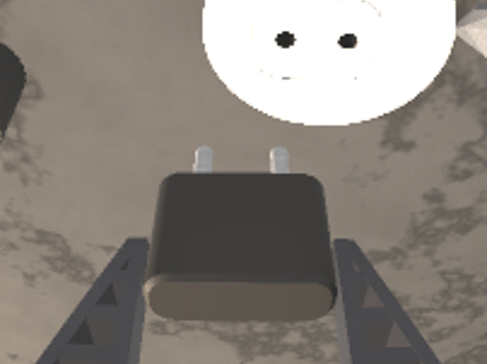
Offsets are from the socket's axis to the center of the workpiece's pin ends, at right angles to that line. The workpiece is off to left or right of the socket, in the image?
Left

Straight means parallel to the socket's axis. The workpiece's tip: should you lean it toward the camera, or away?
toward

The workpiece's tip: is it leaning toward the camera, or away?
away

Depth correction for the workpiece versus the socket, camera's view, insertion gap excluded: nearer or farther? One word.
nearer

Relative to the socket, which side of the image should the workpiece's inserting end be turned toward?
Right

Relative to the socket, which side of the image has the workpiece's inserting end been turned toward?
Left

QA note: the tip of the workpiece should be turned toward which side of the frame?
Right
